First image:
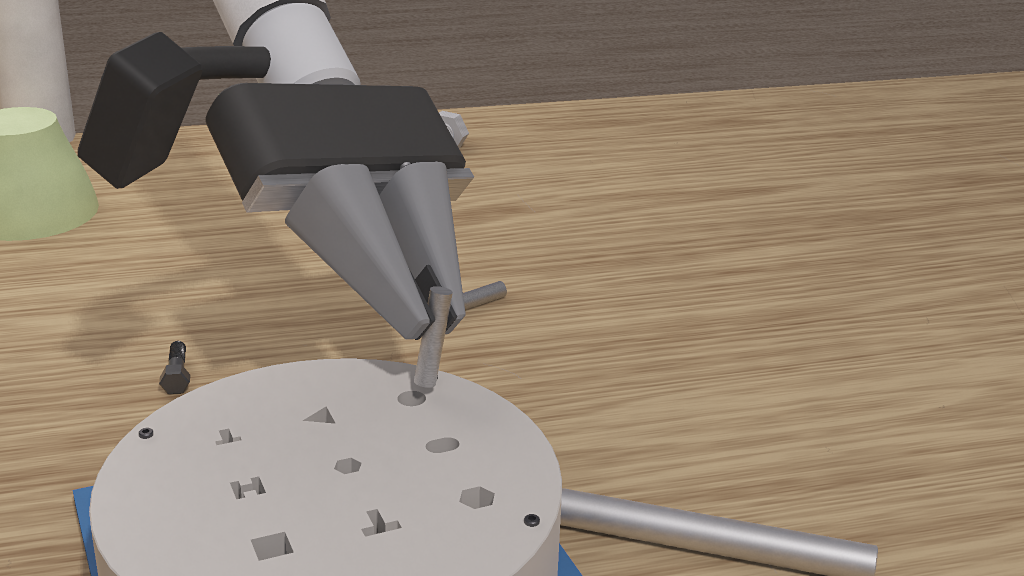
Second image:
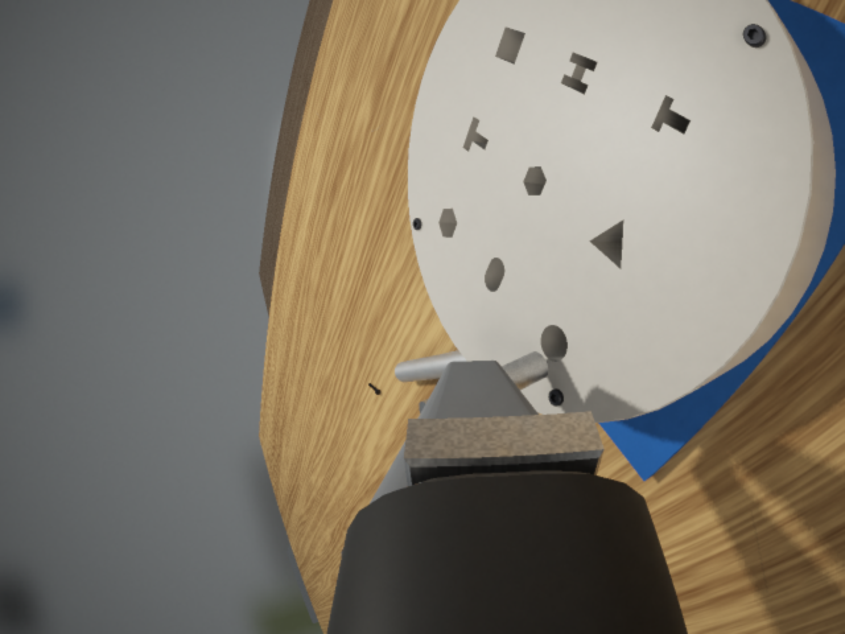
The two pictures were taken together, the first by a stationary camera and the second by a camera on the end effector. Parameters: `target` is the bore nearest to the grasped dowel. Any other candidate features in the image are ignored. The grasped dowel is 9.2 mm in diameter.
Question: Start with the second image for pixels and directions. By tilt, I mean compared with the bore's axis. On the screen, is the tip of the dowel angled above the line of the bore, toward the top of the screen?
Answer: Yes
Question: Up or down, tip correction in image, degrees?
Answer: Down 10°
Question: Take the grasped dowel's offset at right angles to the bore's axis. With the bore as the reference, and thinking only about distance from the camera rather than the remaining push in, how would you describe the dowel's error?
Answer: Further from the camera than the target
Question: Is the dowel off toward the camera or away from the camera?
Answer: away from the camera
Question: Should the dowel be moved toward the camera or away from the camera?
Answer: toward the camera
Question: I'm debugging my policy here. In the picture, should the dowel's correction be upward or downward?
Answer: Upward
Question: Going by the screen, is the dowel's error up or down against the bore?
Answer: The error is down on the screen.
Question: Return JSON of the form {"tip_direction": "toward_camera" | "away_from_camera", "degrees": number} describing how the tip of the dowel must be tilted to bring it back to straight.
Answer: {"tip_direction": "away_from_camera", "degrees": 7}
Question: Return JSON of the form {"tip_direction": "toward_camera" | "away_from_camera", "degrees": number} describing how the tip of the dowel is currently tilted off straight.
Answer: {"tip_direction": "toward_camera", "degrees": 7}
